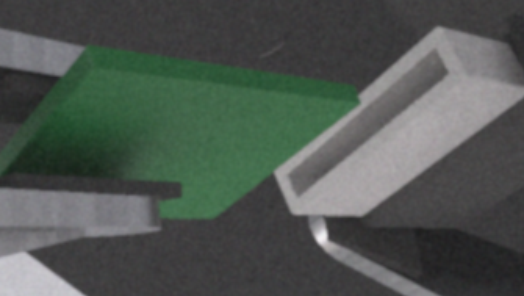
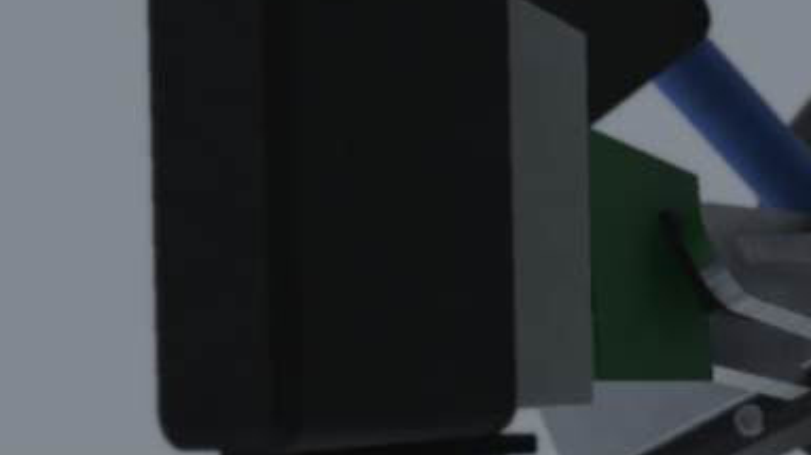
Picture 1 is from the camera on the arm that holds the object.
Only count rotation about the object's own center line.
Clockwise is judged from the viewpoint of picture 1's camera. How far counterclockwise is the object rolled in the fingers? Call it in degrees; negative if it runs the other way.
22
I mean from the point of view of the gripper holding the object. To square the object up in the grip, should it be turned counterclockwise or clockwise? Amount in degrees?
Clockwise, 22 deg
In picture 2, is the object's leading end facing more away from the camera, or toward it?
Toward
